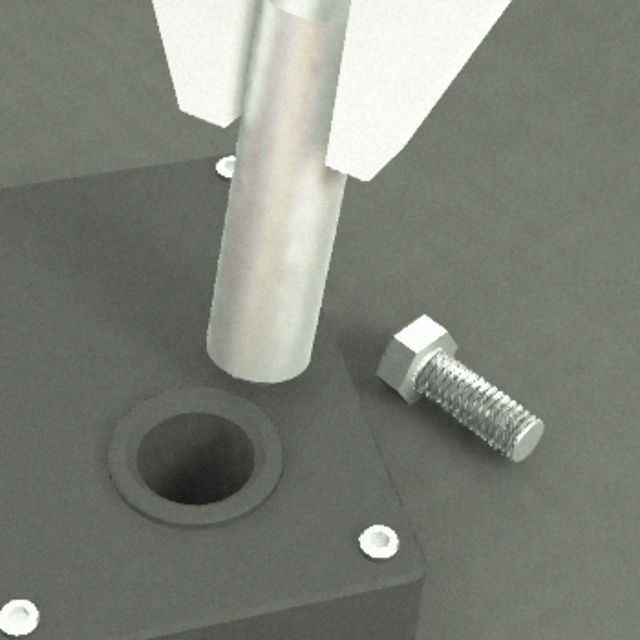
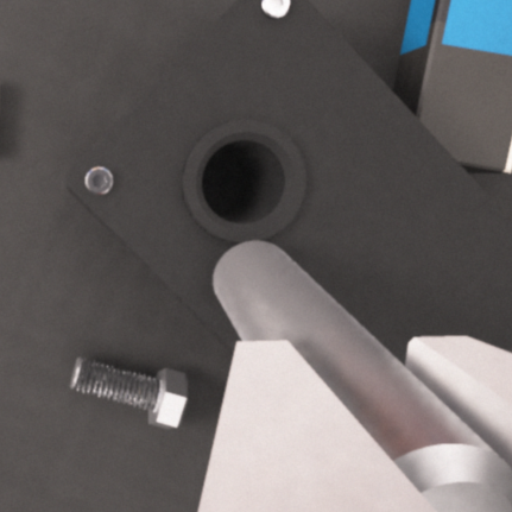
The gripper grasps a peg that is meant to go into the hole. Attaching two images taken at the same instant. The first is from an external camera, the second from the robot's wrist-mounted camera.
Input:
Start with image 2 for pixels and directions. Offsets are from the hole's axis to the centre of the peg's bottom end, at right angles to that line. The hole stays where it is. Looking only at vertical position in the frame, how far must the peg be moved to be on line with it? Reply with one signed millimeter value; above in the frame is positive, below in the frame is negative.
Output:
+16 mm

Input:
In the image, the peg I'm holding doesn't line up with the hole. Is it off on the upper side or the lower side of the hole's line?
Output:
lower

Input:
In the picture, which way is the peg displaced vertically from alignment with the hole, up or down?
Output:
Down

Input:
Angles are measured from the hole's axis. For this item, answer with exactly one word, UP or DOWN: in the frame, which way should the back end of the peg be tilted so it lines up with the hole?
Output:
UP

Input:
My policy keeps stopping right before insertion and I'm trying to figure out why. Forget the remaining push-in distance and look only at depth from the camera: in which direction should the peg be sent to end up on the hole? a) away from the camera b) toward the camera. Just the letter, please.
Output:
b

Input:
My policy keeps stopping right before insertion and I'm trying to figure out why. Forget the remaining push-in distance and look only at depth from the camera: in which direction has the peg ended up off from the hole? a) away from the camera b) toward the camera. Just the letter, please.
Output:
a

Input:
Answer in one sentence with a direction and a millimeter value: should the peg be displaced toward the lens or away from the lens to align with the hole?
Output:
It should be displaced 5 mm toward the lens.
